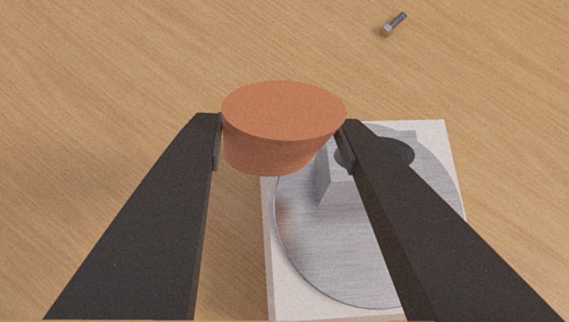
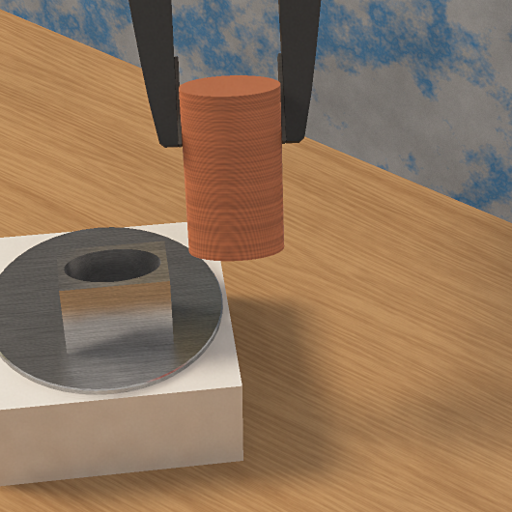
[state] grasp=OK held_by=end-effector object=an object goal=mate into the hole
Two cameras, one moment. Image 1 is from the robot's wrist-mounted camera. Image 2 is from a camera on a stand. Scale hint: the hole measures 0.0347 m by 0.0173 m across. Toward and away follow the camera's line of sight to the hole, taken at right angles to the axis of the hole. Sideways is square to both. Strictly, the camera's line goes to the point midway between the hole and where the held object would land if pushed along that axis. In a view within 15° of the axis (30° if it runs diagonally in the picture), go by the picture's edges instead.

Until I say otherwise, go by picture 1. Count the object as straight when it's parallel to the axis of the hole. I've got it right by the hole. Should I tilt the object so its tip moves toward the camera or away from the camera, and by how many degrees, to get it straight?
Tip toward the camera, 11°

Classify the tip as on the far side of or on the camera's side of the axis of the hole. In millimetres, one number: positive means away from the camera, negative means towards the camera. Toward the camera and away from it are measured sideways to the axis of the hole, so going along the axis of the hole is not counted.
-20.3

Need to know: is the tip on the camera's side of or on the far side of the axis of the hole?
camera's side

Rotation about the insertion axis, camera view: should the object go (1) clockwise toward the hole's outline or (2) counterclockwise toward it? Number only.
2

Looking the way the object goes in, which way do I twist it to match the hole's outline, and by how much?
Counterclockwise, 4°

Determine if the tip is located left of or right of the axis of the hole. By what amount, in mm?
40.0 mm left

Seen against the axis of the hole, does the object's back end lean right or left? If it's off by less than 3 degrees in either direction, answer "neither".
right

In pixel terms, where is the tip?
[267, 155]

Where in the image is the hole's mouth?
[374, 155]

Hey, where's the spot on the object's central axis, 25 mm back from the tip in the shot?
[272, 141]

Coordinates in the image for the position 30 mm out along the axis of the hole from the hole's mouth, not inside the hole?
[396, 121]

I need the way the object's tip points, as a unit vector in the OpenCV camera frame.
[-0.10, 0.19, 0.98]

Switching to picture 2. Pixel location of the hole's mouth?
[112, 265]

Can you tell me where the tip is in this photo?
[236, 249]

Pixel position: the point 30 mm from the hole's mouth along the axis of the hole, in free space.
[106, 201]

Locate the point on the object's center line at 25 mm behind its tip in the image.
[234, 187]

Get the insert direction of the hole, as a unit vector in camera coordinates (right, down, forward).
[-0.03, 0.69, 0.72]

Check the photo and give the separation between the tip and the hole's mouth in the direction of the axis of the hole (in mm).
2.8

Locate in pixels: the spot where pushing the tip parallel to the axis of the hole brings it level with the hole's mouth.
[236, 254]

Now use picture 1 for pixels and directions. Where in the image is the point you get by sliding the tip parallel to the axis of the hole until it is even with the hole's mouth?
[266, 158]

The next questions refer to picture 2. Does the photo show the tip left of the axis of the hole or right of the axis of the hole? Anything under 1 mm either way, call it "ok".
right

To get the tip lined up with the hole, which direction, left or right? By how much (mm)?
44.8 mm left
